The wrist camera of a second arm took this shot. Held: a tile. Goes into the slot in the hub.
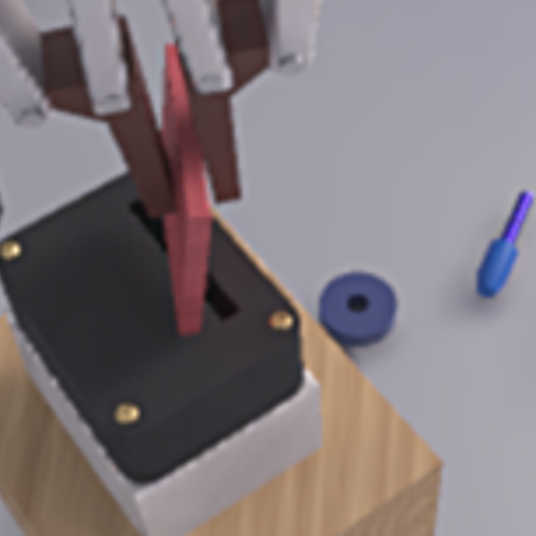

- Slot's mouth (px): [180, 255]
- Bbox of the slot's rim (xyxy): [126, 195, 240, 321]
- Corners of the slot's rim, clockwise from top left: [126, 205], [143, 195], [240, 310], [222, 321]
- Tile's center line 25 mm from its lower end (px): [181, 196]
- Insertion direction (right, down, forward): [-0.01, 0.64, 0.77]
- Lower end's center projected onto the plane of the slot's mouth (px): [180, 262]
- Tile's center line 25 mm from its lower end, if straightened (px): [165, 183]
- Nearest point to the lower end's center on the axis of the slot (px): [178, 245]
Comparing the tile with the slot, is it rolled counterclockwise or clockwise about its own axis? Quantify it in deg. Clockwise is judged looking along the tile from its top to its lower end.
26° clockwise
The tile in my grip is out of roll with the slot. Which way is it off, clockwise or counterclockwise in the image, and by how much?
Clockwise, by 26°.
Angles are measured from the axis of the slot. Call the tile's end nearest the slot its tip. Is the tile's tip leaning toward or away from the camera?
It's leaning away from the camera.
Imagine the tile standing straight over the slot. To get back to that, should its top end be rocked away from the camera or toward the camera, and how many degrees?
Away from the camera, 10 degrees.
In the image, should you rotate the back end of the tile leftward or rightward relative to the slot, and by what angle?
Leftward, 7°
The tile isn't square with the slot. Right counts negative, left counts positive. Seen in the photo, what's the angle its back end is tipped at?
-7°
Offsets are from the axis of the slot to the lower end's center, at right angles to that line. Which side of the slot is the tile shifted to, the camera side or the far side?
The camera side, 2.0 mm.
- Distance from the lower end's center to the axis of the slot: 2.0 mm
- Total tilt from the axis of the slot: 12°
